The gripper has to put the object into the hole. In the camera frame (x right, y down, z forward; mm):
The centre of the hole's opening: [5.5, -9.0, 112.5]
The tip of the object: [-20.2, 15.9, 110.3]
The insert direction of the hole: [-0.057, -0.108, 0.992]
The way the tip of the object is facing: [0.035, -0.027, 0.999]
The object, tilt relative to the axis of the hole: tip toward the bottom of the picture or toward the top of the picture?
Down
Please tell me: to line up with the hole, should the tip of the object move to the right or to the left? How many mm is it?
Right, 26.0 mm
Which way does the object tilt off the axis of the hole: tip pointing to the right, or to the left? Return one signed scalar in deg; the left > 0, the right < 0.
-5.3
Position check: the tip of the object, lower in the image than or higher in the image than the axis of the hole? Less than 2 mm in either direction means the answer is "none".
Lower
